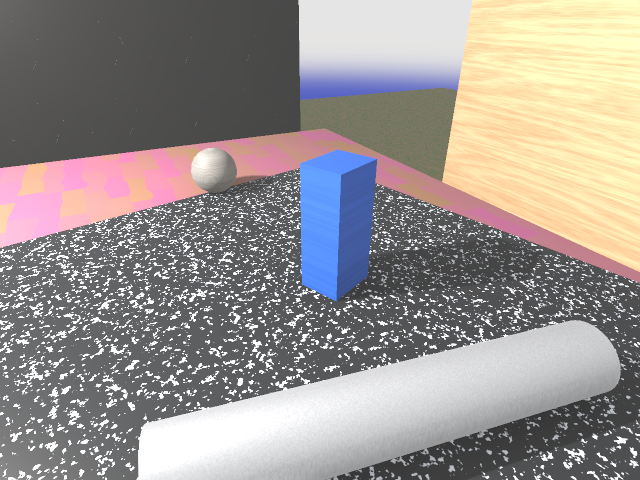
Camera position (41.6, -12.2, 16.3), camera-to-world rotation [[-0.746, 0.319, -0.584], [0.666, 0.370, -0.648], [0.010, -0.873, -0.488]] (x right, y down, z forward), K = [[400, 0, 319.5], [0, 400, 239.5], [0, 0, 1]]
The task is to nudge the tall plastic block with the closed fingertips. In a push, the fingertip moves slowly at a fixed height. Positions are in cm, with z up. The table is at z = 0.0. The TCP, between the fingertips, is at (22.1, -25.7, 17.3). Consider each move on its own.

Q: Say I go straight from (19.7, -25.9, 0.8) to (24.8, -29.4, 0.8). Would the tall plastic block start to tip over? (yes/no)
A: no

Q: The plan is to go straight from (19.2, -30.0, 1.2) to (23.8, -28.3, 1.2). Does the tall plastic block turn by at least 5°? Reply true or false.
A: true

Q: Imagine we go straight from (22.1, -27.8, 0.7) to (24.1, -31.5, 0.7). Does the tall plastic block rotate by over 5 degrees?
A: Yes
